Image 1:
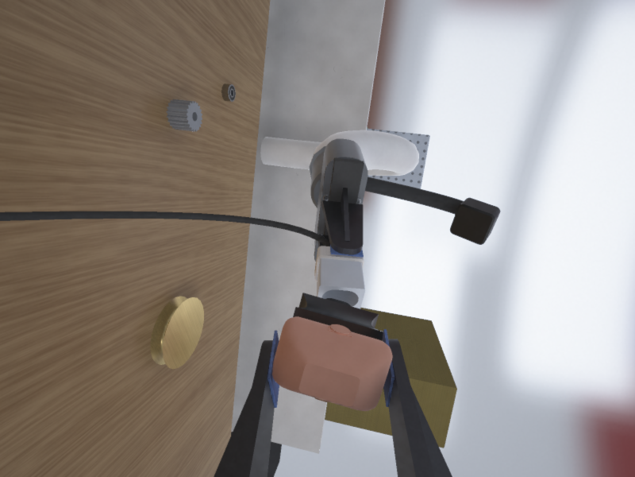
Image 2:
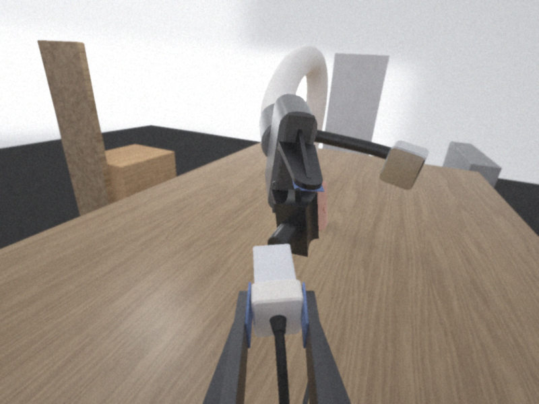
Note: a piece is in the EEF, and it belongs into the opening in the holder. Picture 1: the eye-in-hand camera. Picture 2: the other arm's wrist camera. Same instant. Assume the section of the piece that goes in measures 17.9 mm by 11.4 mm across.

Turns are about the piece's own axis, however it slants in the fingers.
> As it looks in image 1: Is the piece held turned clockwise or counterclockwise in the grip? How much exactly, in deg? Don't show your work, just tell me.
clockwise, 16°
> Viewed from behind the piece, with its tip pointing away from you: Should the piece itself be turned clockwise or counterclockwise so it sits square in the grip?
counterclockwise
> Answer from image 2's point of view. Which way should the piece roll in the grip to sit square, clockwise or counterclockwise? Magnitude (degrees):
clockwise, 16°
